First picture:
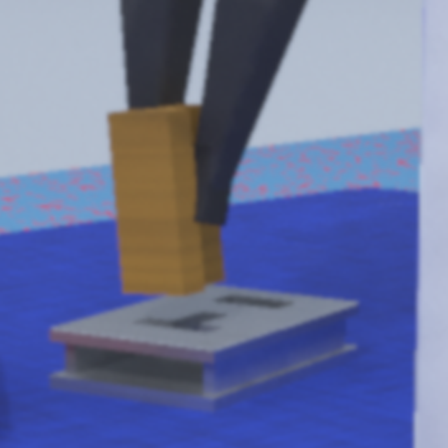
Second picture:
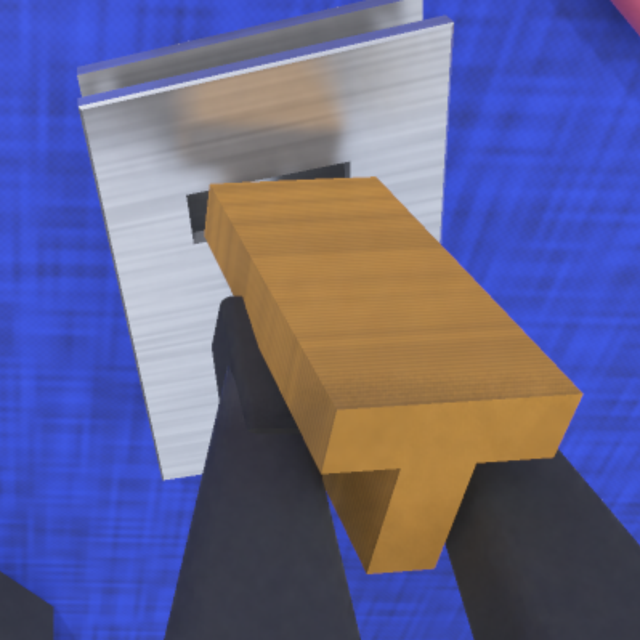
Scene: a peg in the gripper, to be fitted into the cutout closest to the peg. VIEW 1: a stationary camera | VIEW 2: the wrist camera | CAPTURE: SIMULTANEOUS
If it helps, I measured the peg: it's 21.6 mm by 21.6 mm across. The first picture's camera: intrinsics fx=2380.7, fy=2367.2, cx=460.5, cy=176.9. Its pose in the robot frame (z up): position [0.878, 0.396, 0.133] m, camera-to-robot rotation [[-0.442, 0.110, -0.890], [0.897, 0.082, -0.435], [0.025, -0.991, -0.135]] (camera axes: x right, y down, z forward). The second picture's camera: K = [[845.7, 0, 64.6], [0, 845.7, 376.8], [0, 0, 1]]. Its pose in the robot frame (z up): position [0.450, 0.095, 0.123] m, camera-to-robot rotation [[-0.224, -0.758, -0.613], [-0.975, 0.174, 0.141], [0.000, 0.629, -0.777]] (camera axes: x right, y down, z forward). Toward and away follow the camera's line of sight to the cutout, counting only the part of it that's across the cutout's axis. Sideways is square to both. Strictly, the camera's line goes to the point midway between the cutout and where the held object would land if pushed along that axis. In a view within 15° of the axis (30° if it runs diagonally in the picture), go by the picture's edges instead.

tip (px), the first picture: (184,287)
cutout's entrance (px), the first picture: (192,320)
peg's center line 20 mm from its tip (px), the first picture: (177,208)
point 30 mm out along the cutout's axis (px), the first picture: (193,202)
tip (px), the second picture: (280,255)
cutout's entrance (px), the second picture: (273,247)
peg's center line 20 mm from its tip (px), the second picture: (333,339)
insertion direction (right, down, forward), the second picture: [0.00, -0.63, 0.78]
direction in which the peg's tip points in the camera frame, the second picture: [-0.10, -0.60, 0.79]
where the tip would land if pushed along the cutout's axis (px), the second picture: (268,223)
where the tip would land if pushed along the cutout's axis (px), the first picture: (184,323)

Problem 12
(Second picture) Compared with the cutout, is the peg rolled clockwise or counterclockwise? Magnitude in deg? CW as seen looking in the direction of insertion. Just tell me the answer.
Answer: 12.9° clockwise

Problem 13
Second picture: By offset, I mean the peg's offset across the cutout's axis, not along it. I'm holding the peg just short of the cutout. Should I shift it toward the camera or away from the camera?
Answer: I should shift it away from the camera.

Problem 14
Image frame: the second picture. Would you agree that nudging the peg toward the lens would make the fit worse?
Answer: Yes

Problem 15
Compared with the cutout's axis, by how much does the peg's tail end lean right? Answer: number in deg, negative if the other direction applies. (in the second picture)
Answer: 6.0

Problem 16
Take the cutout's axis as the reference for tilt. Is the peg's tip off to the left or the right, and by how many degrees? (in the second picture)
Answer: The left, 6.0°

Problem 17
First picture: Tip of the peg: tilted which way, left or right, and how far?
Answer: 5.4° to the right

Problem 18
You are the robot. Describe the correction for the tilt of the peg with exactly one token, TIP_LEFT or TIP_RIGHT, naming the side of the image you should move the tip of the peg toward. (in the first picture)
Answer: TIP_LEFT
